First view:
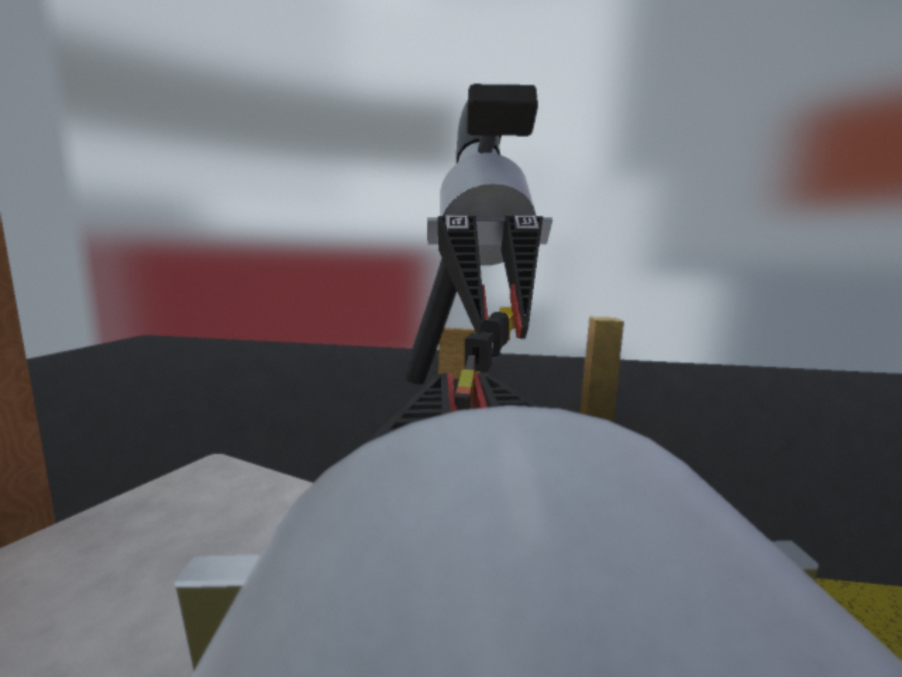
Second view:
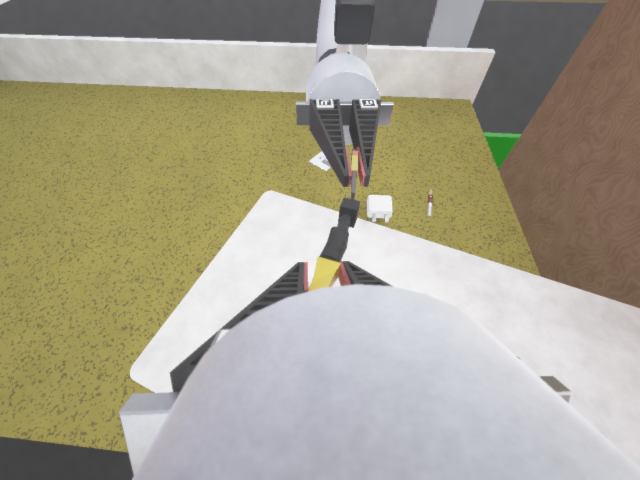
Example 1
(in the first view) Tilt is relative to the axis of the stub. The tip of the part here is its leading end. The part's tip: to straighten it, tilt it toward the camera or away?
Toward, by 4°.
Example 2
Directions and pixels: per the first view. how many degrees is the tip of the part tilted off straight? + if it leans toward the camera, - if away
-4°
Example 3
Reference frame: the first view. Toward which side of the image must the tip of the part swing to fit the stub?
Right
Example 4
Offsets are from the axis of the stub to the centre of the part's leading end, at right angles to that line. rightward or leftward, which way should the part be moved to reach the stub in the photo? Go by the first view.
leftward
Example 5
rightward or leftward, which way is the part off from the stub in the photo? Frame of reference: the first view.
rightward
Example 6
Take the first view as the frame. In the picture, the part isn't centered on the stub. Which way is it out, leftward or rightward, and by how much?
Rightward, 1.3 mm
